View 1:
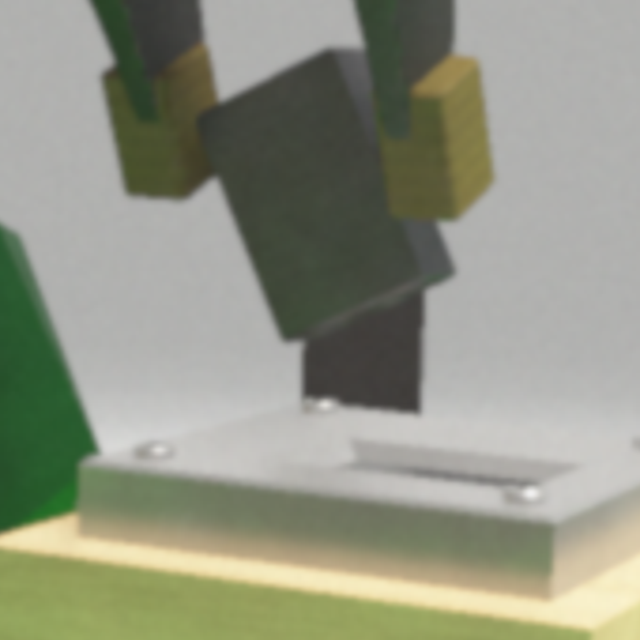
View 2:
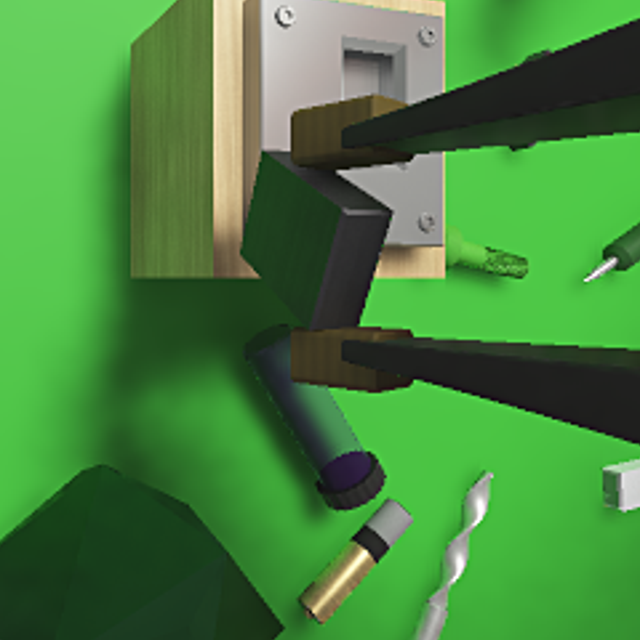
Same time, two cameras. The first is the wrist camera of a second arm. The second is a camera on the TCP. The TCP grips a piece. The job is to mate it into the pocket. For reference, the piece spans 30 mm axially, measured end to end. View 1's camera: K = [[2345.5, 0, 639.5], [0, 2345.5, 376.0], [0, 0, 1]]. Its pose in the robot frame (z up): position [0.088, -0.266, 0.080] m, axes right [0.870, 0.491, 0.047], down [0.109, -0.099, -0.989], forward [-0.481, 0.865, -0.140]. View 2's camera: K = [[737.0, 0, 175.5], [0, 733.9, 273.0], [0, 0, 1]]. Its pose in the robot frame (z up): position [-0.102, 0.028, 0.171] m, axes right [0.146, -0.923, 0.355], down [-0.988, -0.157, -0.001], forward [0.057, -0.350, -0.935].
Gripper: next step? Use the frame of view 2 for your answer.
Tilt the piece's back end 25° up in the image and 9° farther from the camera, pivoting on its leading end. Move the piece 13.3 mm up in the image and 37.2 mm farther from the camera. Then push it straight in.
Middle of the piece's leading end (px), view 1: (371, 311)
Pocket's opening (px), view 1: (432, 462)
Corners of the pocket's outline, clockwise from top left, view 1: (300, 459), (356, 442), (562, 466), (514, 485)
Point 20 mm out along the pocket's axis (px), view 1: (438, 275)
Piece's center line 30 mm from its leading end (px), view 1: (280, 82)
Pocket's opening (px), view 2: (374, 105)
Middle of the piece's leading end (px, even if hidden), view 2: (270, 203)
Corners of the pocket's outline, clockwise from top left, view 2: (349, 46), (398, 52), (398, 162), (349, 159)
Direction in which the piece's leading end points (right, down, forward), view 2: [-0.31, -0.45, 0.84]
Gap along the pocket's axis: 11.4 mm
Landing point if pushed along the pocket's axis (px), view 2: (244, 208)
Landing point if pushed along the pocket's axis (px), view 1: (368, 403)
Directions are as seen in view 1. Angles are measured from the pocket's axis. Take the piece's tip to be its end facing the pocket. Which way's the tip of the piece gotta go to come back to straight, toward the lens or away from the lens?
Away
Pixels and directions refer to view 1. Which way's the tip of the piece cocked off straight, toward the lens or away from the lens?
Toward
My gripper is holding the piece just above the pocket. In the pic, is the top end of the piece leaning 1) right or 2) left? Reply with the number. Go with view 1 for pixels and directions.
2
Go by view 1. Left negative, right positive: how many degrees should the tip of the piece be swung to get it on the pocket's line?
-23°
